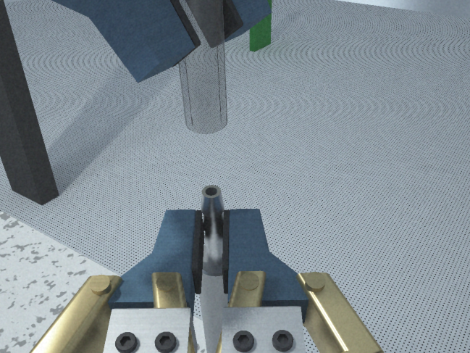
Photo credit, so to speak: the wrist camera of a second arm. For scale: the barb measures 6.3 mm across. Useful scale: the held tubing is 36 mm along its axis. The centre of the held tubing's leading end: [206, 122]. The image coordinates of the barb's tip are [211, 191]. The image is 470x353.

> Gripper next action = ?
It's lined up and straight, so guide it straight on.
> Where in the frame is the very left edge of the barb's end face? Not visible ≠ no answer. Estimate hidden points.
[201, 192]
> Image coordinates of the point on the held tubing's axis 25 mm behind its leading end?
[197, 11]
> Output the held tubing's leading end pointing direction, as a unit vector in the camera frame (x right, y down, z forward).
[0.01, 0.71, 0.70]
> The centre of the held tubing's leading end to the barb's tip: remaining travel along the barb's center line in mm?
21.4 mm
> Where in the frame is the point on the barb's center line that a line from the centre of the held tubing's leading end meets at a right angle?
[205, 122]
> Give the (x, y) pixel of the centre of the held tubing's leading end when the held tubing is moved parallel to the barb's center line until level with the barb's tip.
[211, 191]
